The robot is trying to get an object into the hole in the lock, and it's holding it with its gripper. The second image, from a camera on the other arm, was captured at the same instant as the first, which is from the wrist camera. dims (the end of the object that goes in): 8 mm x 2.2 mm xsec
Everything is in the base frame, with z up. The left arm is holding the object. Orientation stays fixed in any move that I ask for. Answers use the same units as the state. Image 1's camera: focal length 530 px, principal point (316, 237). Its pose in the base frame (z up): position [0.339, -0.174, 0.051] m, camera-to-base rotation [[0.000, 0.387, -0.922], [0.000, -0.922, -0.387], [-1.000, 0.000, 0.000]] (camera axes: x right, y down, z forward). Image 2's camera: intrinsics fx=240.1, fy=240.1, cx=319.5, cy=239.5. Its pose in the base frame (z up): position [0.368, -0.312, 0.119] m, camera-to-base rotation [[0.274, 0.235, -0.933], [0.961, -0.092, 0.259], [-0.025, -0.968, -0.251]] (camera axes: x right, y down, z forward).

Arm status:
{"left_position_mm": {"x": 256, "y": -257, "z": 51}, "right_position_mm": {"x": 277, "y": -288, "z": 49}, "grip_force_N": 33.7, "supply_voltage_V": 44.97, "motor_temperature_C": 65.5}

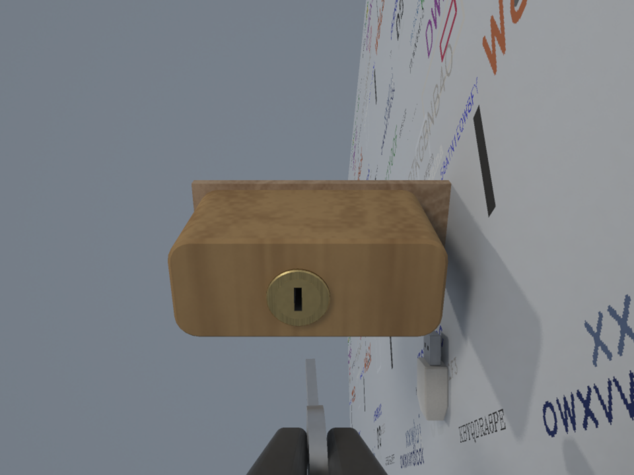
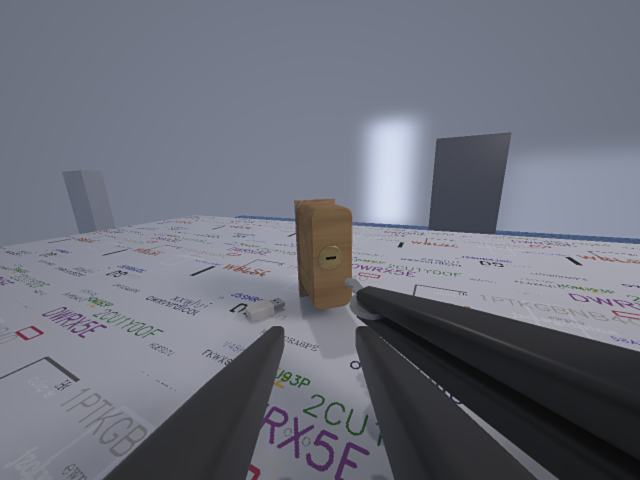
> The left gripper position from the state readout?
{"x": 256, "y": -257, "z": 51}
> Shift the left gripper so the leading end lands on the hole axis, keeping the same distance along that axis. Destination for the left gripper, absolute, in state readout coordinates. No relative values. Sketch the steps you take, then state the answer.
Now at {"x": 256, "y": -257, "z": 51}
Move by {"x": 0, "y": -1, "z": 4}
x: 256 + 0 = 256
y: -257 - 1 = -258
z: 51 + 4 = 55
Answer: {"x": 256, "y": -258, "z": 55}
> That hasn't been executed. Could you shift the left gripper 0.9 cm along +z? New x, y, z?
{"x": 256, "y": -257, "z": 60}
